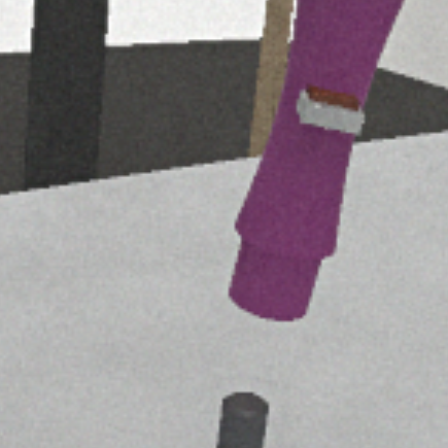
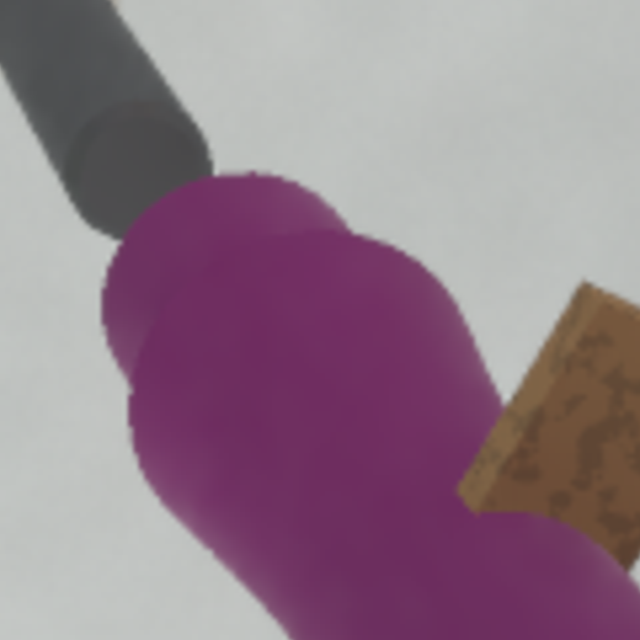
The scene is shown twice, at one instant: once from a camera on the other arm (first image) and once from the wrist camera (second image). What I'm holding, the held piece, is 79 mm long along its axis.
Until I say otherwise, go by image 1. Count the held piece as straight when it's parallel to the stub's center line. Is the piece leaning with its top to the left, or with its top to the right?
Top to the right
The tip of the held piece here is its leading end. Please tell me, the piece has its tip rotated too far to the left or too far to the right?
Too far to the left.
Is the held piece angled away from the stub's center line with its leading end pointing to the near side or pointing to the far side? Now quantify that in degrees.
Far side, 1°
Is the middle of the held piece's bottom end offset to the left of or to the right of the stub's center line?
Right
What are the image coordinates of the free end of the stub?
x=246, y=400
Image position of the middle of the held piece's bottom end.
x=267, y=302
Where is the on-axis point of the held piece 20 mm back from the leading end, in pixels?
x=300, y=181
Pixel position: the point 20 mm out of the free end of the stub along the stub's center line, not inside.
x=261, y=285
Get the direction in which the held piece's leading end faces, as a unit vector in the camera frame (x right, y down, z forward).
[-0.22, 0.88, 0.41]
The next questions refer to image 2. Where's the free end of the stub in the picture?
x=141, y=175
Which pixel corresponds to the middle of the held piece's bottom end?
x=230, y=294
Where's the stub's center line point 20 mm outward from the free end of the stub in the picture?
x=217, y=300
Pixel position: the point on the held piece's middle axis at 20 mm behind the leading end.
x=367, y=487
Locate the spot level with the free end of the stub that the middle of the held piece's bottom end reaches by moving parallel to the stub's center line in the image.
x=163, y=186
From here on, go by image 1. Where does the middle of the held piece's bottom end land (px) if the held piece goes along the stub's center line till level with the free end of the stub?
x=254, y=401
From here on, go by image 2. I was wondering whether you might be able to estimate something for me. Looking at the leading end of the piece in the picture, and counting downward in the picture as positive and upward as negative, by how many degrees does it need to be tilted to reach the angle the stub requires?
+5°
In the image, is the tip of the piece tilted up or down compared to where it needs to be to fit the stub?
up
